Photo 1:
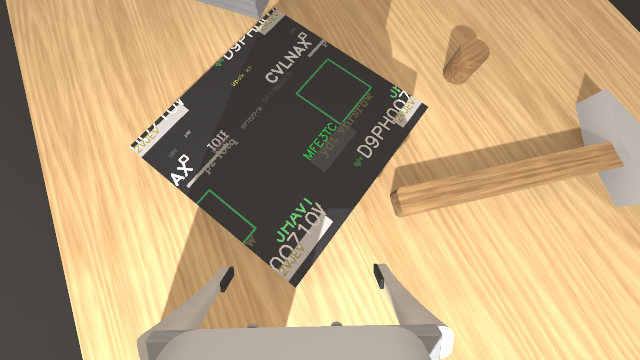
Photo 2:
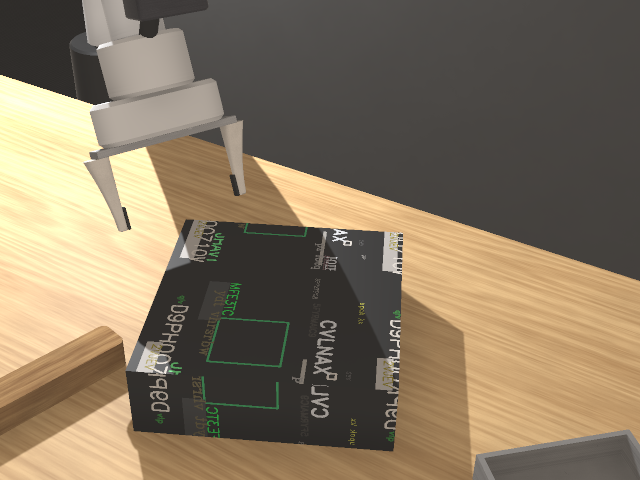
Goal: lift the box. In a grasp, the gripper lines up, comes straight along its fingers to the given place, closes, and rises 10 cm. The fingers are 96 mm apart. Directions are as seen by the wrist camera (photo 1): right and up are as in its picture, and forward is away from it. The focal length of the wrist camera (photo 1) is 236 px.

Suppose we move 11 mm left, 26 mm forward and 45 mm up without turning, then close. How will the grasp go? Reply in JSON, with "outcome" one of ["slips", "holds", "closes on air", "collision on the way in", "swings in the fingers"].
{"outcome": "closes on air"}

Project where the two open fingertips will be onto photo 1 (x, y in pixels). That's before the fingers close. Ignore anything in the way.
[232, 202] and [352, 200]

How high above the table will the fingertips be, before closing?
60 mm

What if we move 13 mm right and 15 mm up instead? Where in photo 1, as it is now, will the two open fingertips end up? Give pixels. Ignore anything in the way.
[252, 248] and [391, 245]

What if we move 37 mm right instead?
[287, 270] and [426, 267]

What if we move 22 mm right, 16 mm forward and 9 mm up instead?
[271, 251] and [397, 248]

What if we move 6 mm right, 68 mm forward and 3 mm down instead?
[265, 247] and [363, 245]
